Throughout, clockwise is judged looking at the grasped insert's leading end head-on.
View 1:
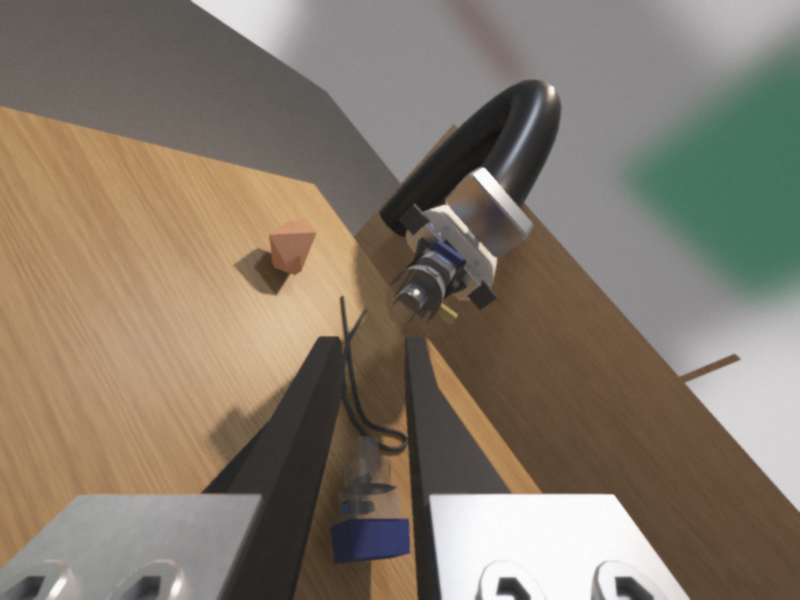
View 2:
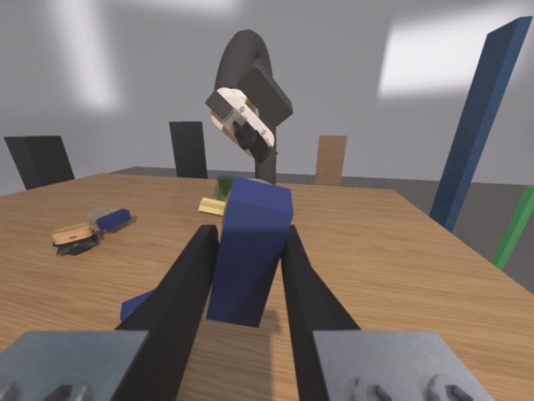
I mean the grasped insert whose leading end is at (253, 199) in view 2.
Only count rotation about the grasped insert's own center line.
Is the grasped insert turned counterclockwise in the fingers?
Yes
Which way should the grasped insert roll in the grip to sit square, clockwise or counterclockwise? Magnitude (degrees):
Clockwise, 13.0 degrees
